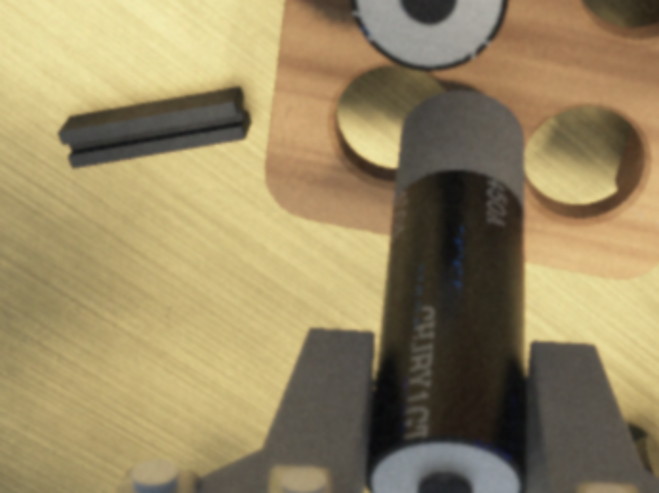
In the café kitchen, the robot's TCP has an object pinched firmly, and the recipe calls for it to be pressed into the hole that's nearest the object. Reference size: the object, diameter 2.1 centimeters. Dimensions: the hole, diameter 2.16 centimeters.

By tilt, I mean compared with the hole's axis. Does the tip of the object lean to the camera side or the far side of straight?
It leans to the camera side, by 14°.
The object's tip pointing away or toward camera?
toward
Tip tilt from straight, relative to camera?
14° toward the camera.
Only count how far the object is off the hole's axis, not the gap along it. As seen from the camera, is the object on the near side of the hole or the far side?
near
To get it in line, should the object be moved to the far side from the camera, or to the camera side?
To the far side from the camera, 1 mm.
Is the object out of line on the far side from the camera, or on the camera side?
On the camera side, 1 mm.
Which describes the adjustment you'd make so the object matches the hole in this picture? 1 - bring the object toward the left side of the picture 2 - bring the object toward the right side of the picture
1
